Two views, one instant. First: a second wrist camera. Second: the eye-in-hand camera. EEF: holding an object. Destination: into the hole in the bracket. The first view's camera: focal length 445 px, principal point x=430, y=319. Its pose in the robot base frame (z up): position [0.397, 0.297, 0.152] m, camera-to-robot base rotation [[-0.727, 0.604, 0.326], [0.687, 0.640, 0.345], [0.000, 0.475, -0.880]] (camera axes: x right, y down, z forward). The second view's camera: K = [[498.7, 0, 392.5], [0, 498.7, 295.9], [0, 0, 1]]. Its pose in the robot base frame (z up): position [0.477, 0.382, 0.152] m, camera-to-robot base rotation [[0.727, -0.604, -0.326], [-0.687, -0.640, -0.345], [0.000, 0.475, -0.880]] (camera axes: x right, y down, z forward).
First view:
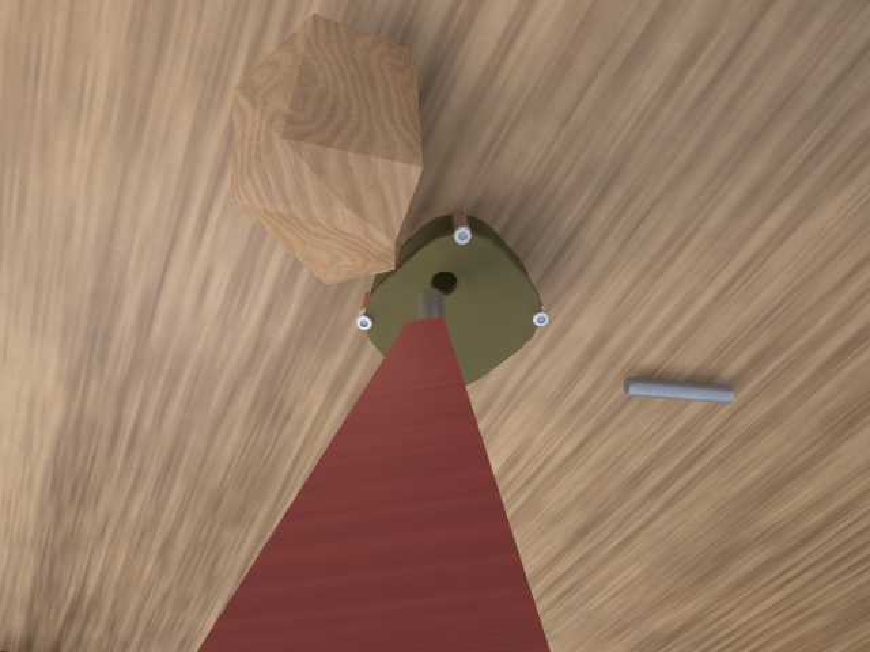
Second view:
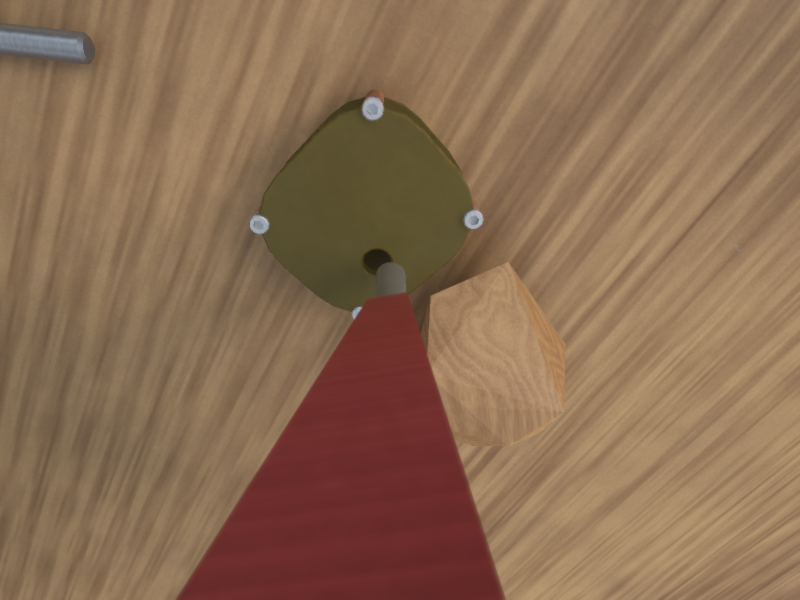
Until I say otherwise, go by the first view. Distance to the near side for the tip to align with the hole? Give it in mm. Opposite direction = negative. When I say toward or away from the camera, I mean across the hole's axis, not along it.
0.8
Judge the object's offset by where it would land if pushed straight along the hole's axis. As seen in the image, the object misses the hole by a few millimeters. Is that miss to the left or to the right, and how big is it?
To the left, 4.0 mm
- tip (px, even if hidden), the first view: x=432, y=298
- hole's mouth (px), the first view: x=444, y=284
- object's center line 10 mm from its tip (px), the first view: x=432, y=314
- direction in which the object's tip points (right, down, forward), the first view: [0.00, -0.48, 0.88]
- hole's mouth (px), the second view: x=376, y=263
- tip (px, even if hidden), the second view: x=390, y=274
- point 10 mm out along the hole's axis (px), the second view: x=375, y=279
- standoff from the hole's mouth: 8.9 mm
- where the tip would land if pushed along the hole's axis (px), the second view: x=390, y=260
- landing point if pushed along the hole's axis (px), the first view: x=432, y=286
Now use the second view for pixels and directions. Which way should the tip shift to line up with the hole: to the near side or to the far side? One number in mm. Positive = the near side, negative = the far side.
-1.1
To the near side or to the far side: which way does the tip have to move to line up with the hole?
far side
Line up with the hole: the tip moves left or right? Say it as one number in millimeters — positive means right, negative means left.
-3.9
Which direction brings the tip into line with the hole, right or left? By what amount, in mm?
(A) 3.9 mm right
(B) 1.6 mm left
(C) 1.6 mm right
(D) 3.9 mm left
D
